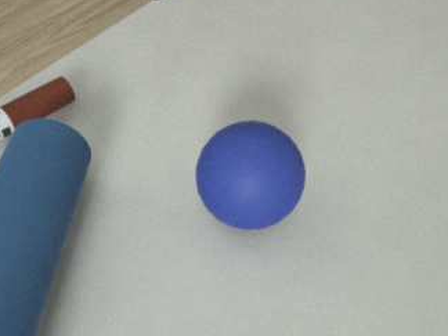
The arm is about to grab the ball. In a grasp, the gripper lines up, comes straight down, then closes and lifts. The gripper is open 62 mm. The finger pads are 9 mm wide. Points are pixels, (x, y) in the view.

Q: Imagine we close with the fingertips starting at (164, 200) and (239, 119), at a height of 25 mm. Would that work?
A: No
